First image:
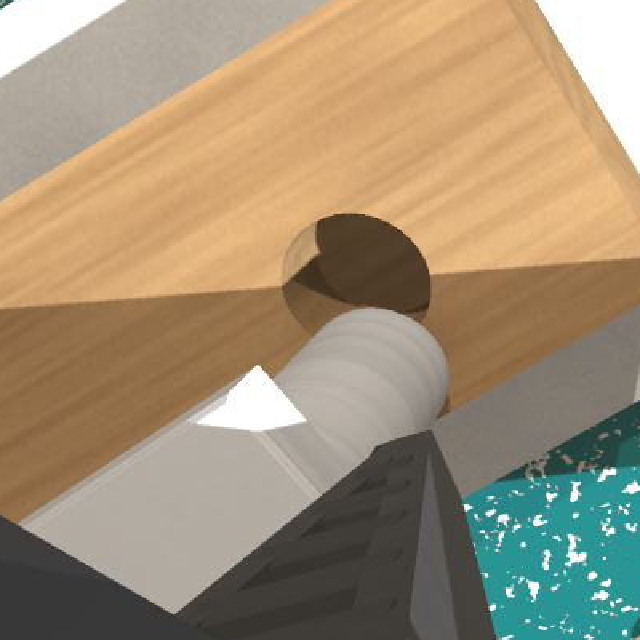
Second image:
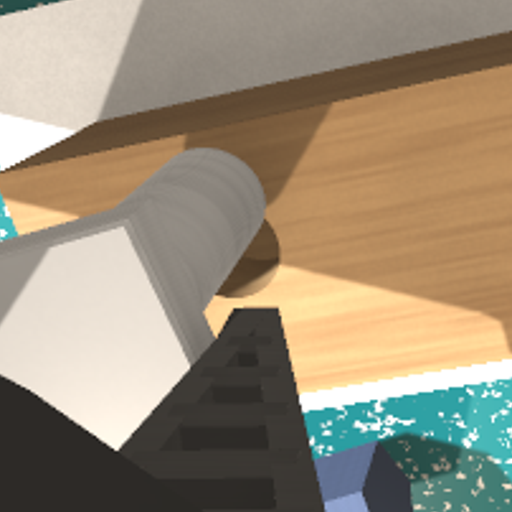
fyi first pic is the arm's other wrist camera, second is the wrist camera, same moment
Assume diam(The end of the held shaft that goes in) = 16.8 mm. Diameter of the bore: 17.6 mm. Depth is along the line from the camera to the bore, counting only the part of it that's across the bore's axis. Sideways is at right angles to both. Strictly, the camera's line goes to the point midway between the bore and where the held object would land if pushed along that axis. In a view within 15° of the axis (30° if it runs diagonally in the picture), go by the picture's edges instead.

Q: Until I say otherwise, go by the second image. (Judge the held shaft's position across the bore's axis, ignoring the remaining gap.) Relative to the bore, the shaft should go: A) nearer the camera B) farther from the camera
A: B

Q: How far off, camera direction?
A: 7.3 mm too close to the camera.

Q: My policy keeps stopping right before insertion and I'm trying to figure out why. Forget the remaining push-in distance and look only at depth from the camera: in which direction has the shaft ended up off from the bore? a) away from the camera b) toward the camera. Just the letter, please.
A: b

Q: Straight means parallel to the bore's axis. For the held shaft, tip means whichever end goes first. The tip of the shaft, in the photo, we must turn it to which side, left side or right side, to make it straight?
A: right

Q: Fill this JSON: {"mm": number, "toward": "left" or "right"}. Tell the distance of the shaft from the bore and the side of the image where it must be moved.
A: {"mm": 7.1, "toward": "right"}

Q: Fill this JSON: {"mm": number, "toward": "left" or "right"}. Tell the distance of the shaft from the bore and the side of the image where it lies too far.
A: {"mm": 7.1, "toward": "left"}
